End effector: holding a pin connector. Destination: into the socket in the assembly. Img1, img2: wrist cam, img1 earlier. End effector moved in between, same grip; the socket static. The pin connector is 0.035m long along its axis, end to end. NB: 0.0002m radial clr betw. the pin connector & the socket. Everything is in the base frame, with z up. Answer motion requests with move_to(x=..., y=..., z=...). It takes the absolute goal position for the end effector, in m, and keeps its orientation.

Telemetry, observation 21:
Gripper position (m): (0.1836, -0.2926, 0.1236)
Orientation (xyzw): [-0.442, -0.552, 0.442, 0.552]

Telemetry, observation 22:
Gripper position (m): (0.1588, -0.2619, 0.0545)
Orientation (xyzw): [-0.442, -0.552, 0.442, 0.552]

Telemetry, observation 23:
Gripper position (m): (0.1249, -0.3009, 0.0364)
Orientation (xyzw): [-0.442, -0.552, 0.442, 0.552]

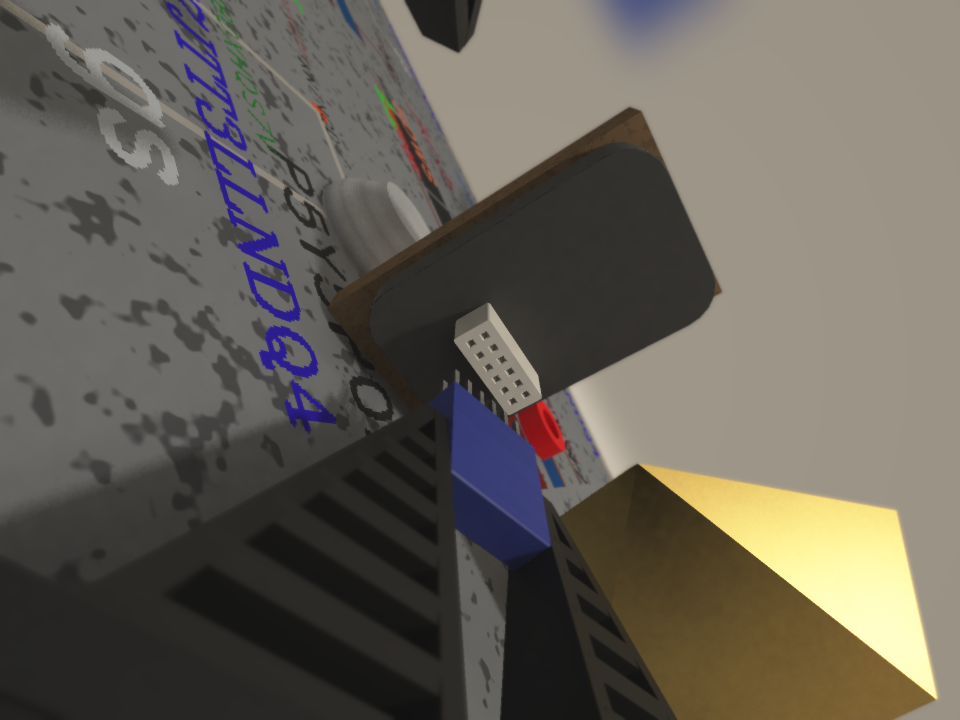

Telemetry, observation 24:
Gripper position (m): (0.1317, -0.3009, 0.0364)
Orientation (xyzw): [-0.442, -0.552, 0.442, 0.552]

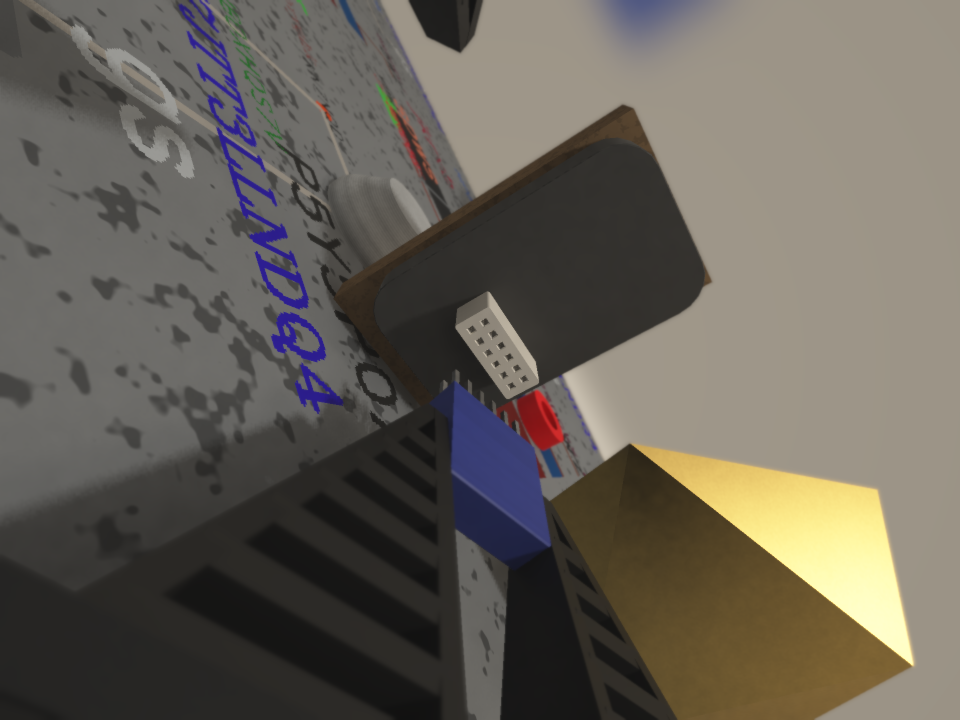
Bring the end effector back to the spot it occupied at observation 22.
move_to(x=0.1588, y=-0.2619, z=0.0545)
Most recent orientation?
[-0.442, -0.552, 0.442, 0.552]
